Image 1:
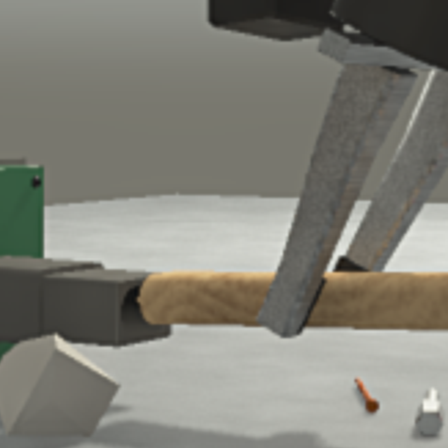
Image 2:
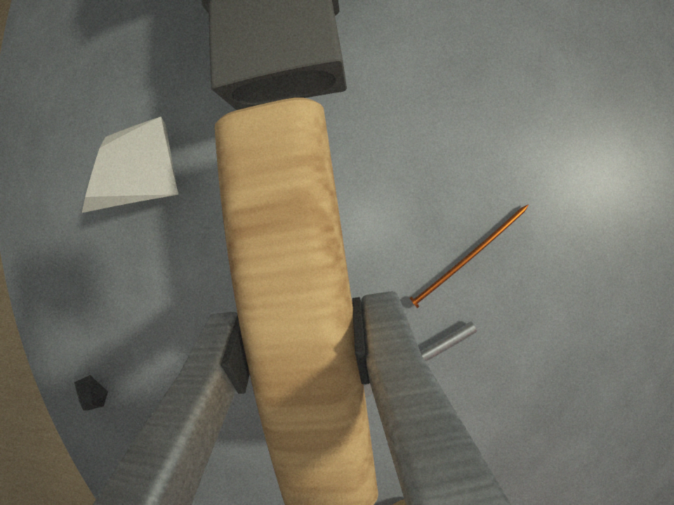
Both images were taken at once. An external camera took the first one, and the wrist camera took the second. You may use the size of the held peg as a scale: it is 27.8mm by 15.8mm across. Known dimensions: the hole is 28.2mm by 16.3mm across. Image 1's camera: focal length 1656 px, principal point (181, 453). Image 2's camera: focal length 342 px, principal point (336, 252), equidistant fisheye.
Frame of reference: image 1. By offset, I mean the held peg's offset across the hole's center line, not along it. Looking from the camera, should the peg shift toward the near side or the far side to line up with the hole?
Far side
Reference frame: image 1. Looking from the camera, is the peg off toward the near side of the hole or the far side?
Near side
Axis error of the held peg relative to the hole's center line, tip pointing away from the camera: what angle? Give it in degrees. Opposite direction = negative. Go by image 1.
0
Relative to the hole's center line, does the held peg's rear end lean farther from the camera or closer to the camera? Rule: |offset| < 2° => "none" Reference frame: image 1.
none
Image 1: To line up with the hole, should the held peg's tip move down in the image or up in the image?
down
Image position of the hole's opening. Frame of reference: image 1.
(145, 309)
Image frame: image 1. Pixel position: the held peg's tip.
(161, 297)
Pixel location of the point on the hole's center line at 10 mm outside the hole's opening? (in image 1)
(171, 311)
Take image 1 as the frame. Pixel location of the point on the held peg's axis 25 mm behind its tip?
(228, 298)
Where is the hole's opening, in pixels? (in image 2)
(283, 88)
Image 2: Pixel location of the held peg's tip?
(267, 114)
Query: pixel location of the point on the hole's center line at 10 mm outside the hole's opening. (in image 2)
(287, 122)
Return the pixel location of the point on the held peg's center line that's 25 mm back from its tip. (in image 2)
(279, 212)
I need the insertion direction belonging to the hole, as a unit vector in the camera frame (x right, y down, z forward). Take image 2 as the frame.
[-0.14, -0.99, -0.08]
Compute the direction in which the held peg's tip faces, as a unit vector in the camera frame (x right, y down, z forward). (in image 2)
[-0.14, -0.99, -0.03]
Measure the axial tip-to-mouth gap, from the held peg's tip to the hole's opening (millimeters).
8
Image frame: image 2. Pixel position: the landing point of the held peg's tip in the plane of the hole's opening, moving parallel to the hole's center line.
(264, 84)
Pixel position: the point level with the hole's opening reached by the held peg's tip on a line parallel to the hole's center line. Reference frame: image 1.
(139, 295)
